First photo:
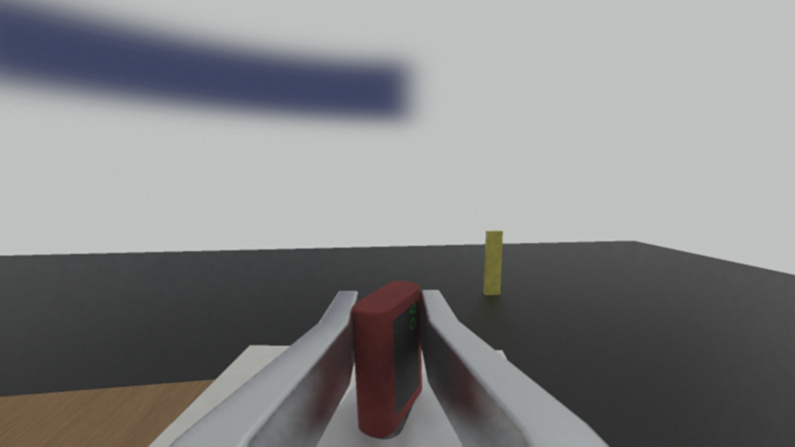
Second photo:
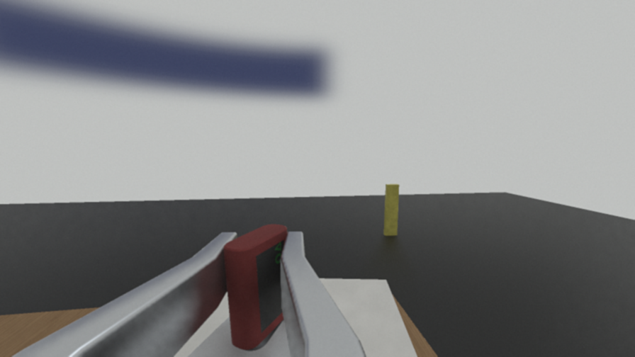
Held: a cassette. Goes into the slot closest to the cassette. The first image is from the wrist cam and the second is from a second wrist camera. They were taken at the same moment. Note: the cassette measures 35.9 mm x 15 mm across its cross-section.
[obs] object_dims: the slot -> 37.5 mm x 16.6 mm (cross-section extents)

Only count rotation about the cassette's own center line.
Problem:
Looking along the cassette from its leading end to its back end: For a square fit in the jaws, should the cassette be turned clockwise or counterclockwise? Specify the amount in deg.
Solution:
clockwise, 30 deg

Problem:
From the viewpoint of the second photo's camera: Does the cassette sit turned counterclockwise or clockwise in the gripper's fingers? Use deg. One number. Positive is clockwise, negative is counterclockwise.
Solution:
30

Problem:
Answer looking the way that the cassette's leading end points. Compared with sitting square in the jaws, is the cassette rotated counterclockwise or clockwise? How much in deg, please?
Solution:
clockwise, 30 deg

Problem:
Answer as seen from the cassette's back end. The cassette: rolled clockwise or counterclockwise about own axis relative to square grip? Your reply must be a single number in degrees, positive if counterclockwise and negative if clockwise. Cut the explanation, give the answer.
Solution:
-30
